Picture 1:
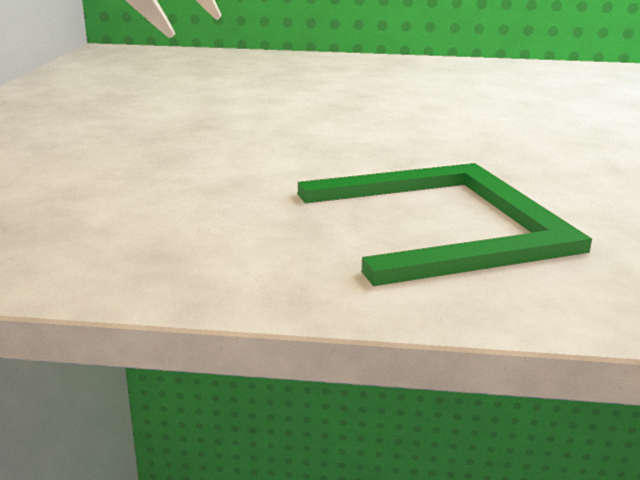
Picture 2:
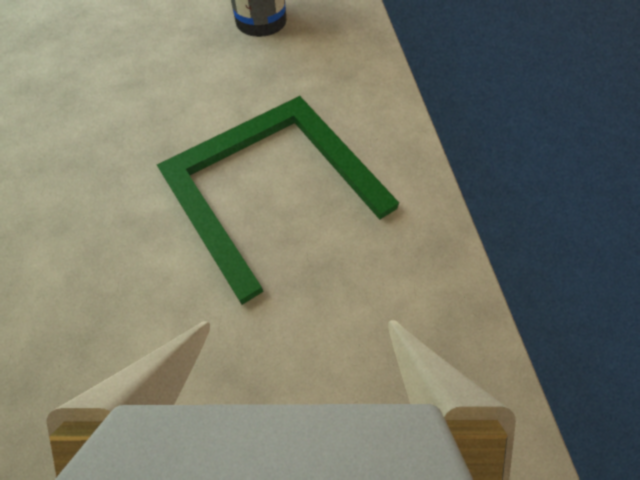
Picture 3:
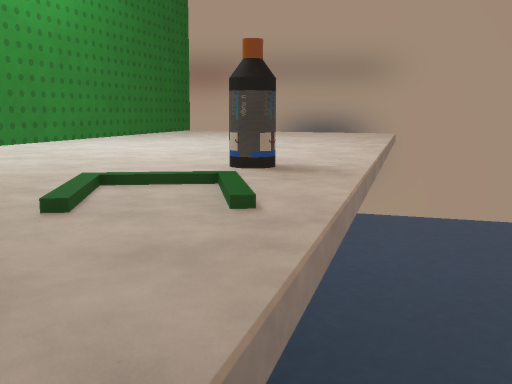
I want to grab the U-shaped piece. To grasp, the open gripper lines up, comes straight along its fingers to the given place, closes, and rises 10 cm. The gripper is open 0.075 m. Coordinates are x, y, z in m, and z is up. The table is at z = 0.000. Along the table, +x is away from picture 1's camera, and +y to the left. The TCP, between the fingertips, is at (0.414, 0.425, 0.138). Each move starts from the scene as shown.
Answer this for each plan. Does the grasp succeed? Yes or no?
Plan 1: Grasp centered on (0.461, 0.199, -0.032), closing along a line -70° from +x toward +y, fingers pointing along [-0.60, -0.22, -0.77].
No
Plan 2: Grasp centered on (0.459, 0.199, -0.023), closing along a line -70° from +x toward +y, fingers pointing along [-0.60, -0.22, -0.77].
No
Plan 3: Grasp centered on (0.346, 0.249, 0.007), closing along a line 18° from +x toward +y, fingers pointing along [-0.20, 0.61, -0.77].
Yes
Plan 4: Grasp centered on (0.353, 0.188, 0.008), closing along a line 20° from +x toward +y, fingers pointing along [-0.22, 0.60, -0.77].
Yes
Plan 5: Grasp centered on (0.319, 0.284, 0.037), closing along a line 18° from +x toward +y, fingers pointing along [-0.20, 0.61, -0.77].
No
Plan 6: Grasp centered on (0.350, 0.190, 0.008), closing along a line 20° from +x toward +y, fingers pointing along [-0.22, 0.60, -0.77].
Yes
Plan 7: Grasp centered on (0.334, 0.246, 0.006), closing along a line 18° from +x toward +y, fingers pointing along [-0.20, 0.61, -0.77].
Yes
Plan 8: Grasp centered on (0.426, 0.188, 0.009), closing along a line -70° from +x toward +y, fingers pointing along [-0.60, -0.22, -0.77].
Yes
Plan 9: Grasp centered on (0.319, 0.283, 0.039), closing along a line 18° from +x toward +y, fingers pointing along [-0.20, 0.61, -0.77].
No
